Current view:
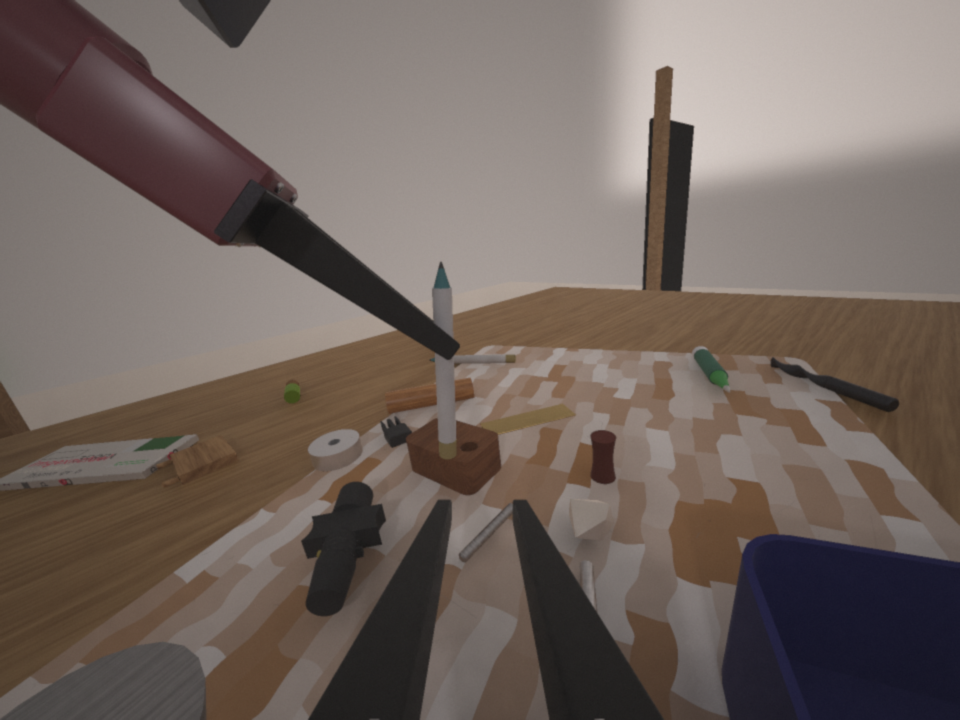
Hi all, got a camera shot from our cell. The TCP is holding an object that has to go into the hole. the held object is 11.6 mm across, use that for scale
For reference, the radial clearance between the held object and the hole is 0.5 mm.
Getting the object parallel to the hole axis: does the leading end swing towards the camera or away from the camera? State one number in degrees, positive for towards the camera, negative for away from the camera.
-1

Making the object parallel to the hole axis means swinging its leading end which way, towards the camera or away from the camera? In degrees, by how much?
away, 1 degree

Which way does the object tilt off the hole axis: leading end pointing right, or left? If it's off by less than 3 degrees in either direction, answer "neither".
left

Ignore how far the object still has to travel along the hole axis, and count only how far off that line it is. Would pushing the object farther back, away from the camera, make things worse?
No

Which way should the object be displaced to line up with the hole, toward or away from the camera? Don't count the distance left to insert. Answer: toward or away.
away
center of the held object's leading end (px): (448, 455)
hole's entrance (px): (468, 445)
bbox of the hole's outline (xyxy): [460, 440, 477, 450]
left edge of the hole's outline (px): (460, 447)
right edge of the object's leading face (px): (455, 454)
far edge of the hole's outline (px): (467, 441)
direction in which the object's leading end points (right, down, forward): [0.00, 0.95, 0.30]
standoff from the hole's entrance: 1.9 mm
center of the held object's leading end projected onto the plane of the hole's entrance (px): (448, 457)
